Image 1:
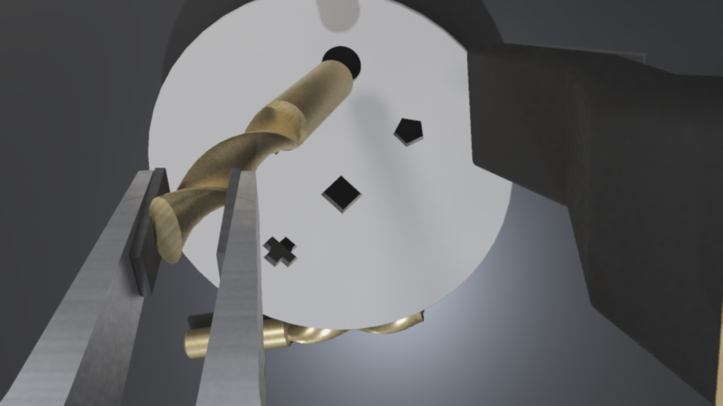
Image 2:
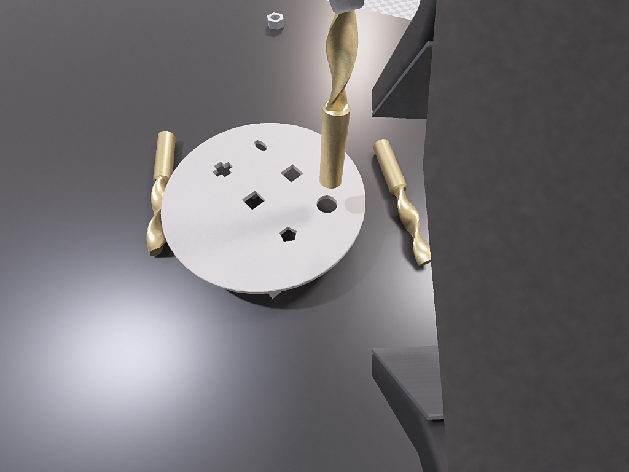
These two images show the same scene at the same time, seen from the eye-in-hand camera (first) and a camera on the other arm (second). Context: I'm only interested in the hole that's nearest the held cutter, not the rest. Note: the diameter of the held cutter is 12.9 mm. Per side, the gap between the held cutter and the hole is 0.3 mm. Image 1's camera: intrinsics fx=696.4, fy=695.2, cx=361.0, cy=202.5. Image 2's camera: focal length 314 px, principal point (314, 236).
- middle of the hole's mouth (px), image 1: (341, 66)
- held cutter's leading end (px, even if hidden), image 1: (333, 80)
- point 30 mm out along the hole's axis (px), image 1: (330, 90)
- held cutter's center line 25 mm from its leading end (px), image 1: (308, 102)
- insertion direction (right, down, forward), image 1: [0.07, -0.42, 0.91]
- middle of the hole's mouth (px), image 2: (326, 204)
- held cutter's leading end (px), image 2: (330, 182)
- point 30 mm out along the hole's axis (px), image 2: (329, 173)
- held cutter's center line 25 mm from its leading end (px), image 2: (333, 146)
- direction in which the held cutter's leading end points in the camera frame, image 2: [-0.02, 0.61, 0.79]
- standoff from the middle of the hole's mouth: 22 mm
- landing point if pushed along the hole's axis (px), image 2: (328, 204)
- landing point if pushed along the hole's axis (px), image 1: (341, 63)
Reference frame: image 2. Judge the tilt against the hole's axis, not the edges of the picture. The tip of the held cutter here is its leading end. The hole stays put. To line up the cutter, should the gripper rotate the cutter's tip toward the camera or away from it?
Rotate the tip 9° away from the camera.
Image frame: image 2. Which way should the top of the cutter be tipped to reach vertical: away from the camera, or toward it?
toward
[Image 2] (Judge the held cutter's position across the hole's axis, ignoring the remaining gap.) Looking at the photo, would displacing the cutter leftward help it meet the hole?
Yes
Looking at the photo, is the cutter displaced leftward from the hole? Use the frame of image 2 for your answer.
No
